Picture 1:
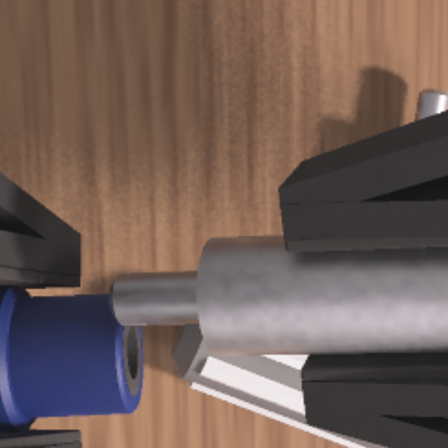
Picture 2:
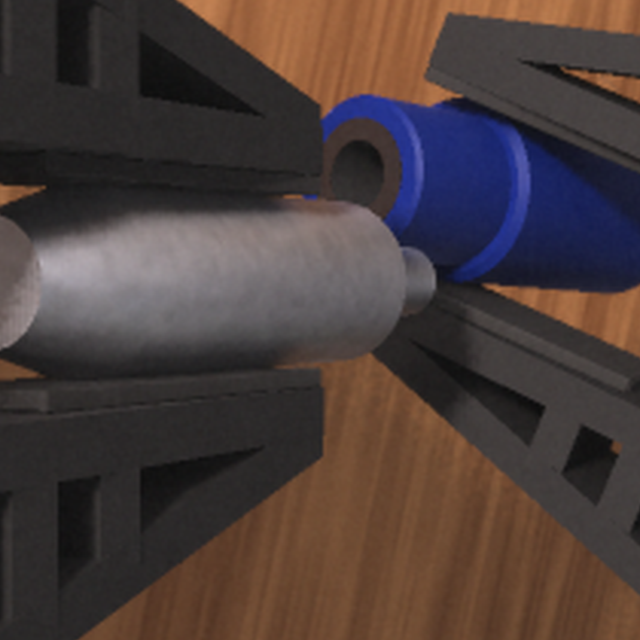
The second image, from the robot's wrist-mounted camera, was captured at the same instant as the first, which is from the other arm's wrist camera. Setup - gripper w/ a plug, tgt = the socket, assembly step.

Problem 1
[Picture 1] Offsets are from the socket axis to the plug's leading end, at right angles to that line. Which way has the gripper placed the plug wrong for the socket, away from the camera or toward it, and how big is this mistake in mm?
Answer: Toward the camera, 9.6 mm.
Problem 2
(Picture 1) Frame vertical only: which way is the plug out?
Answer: Toward the top
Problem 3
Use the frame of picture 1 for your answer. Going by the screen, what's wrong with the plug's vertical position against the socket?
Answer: It's high
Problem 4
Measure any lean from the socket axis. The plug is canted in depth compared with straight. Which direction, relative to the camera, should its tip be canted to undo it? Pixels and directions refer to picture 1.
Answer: Toward the camera
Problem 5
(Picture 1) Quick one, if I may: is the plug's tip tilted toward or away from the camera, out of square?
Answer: Away
